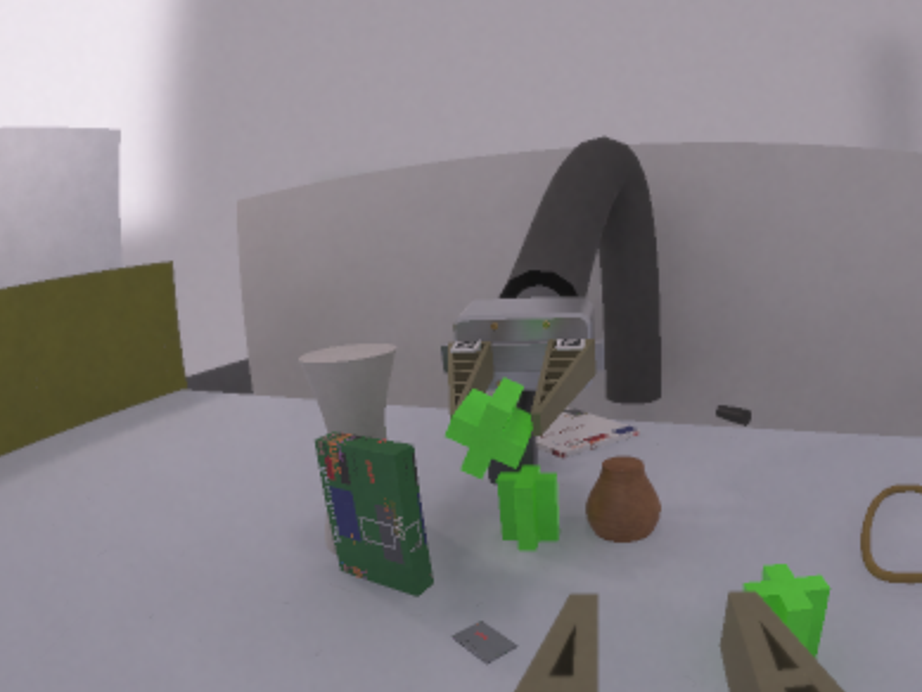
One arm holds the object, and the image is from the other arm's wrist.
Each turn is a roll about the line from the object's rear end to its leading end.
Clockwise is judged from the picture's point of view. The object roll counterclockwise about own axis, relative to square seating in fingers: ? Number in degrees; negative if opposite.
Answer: -26

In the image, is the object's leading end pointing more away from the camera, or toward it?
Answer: Toward

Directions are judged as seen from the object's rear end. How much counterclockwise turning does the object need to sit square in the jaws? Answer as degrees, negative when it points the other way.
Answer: -26
